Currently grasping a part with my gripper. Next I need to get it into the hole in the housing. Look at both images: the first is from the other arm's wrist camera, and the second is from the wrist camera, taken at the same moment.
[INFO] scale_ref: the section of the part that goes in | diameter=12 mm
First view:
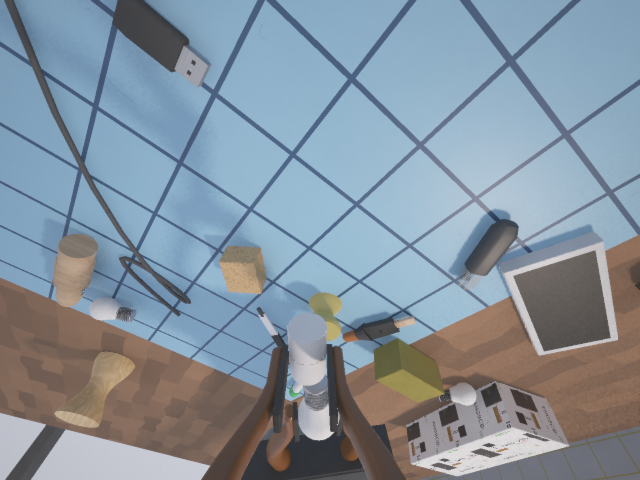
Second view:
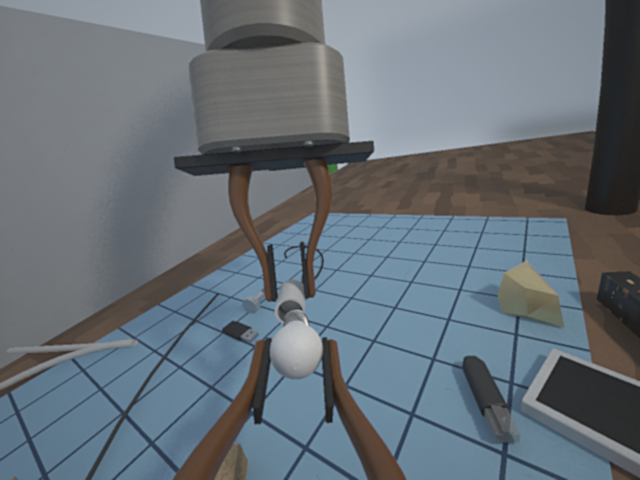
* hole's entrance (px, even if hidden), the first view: (308, 368)
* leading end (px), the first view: (315, 381)
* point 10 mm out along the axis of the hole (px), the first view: (308, 382)
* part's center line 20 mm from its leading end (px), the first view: (318, 408)
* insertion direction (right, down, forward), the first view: [0.01, -0.86, -0.51]
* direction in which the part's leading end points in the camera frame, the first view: [-0.05, -0.88, -0.47]
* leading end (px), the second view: (295, 320)
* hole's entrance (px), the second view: (290, 311)
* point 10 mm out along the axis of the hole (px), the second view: (288, 321)
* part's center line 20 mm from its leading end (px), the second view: (296, 343)
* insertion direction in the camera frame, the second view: [-0.05, -0.23, 0.97]
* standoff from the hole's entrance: 9.4 mm
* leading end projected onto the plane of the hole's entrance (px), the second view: (296, 311)
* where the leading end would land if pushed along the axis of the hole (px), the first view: (315, 368)
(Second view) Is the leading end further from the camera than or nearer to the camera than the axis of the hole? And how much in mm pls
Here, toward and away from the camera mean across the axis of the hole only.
0.4 mm nearer
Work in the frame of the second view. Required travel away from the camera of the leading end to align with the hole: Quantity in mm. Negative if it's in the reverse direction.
+0.4
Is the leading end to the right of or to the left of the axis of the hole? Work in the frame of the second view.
right
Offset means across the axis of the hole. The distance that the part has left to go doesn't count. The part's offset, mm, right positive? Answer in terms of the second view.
3.2 mm
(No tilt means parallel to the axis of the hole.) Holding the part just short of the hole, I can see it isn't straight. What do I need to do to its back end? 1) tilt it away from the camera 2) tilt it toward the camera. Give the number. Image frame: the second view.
1
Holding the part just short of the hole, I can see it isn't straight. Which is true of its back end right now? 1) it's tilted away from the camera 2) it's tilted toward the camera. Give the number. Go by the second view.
2
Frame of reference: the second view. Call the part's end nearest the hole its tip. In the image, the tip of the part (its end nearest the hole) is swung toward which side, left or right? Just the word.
left
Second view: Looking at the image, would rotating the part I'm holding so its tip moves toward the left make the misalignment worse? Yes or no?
Yes
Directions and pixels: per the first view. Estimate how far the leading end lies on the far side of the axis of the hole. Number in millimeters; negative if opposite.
+0.1
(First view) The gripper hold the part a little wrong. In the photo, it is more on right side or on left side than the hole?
Right side
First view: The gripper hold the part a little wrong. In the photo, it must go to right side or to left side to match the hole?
Left side
